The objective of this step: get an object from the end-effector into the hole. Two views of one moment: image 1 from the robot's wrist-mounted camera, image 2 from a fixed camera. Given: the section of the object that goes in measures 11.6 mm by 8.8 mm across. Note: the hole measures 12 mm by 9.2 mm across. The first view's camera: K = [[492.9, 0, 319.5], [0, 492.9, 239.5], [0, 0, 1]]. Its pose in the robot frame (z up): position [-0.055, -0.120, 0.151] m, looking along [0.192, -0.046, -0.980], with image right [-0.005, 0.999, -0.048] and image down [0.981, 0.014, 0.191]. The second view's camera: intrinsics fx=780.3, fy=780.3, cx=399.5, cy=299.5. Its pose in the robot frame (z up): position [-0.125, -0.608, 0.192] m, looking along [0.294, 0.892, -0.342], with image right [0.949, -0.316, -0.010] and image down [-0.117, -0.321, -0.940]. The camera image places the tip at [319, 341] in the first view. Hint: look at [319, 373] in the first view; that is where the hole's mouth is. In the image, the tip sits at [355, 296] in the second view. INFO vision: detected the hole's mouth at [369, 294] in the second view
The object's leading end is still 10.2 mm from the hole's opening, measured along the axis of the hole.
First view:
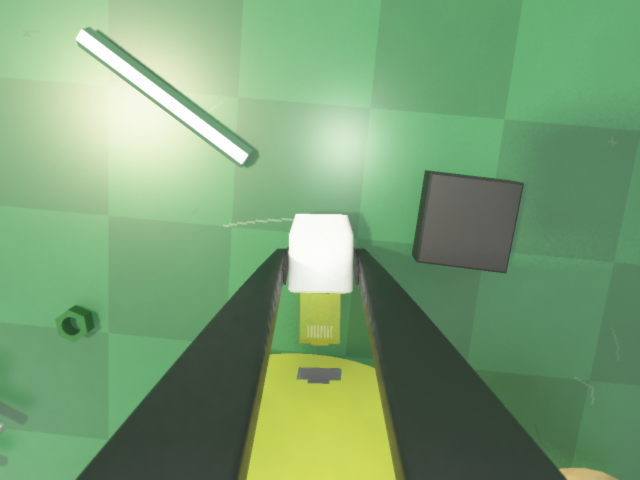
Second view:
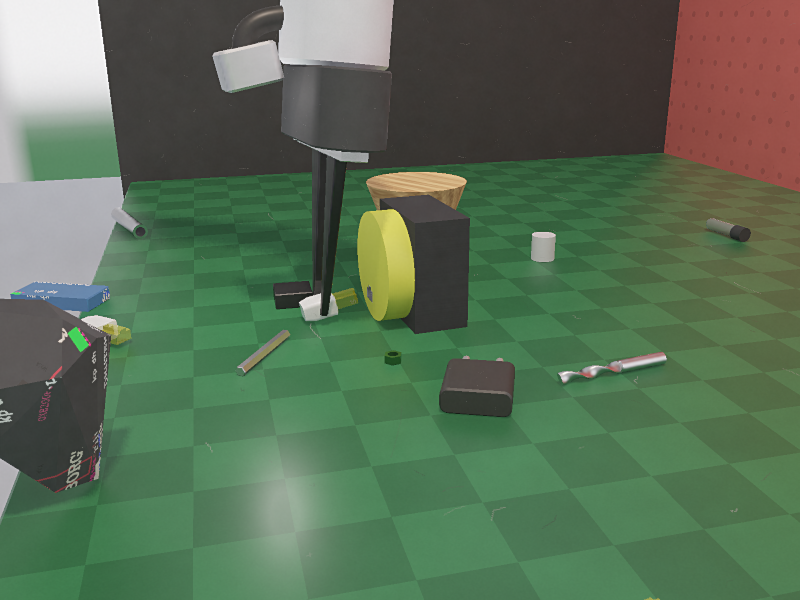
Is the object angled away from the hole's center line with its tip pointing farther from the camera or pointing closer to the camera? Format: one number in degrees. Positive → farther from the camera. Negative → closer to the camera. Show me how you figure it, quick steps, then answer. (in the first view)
Tip at [319, 341]
30 mm back along its center line: [321, 239]
If it were straight, that would be at [320, 241]
The difference has a component of 3.5 px farther from the camera
At about 0.67 px/mm, that's 3.5 / 0.67 = 5.2 mm
Its tail end leans asin(5.2 / 30) = 10° that way, so its tip points closer to the camera
So: -10

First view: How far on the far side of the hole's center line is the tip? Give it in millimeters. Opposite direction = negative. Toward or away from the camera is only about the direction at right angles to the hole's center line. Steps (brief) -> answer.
The first view: tip at [319, 341], hole at [319, 373]
The second view: tip at [355, 296], hole at [369, 294]
Let g be the gap along the axis, d the offset away from the first view's camera, and s the offset to the right in the first view
s ≈ 0.0 mm
In the first view it looks 9.2 mm out along the axis: 0.9 g + 0.44 d = 9.2
In the second view it looks 0.0 mm across the axis (down is positive): 0.95 d - 0.3 s = 0.0
Solving: g = 10.2 mm, d = 0.0 mm
So: 0.0

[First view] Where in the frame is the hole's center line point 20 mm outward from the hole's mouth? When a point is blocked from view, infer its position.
[319, 309]

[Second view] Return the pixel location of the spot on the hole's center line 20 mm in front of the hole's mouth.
[341, 297]

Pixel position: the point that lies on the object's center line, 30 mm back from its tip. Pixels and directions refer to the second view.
[312, 308]

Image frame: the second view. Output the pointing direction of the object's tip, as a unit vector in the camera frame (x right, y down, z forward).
[0.93, -0.28, 0.23]

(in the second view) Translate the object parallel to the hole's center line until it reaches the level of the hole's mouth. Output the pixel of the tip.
[369, 294]

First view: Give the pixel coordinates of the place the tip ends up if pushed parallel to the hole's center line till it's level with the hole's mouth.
[319, 373]

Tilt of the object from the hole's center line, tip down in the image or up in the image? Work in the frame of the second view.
up
